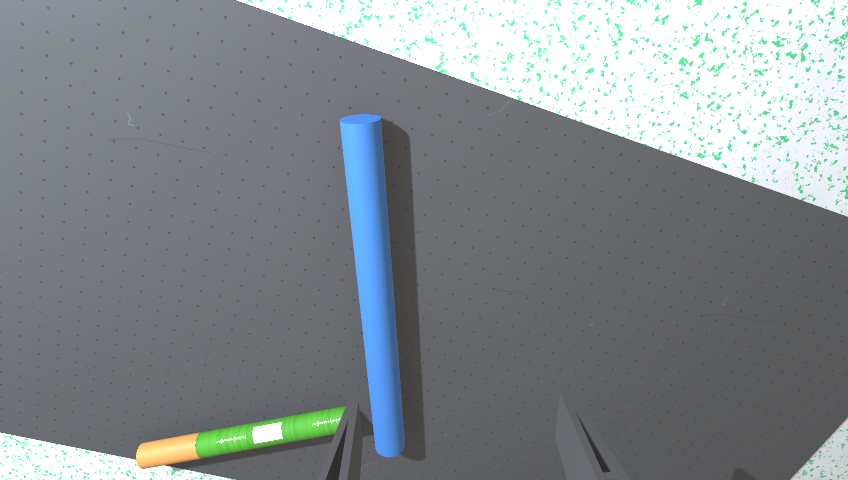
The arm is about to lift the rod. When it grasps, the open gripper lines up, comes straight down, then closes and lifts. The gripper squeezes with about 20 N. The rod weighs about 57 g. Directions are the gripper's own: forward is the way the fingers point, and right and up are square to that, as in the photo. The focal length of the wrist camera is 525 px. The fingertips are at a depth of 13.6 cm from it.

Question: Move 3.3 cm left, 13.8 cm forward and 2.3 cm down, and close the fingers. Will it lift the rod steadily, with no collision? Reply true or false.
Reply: false

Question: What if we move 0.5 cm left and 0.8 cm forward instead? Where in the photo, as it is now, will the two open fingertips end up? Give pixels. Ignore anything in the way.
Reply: (343, 401) and (531, 394)
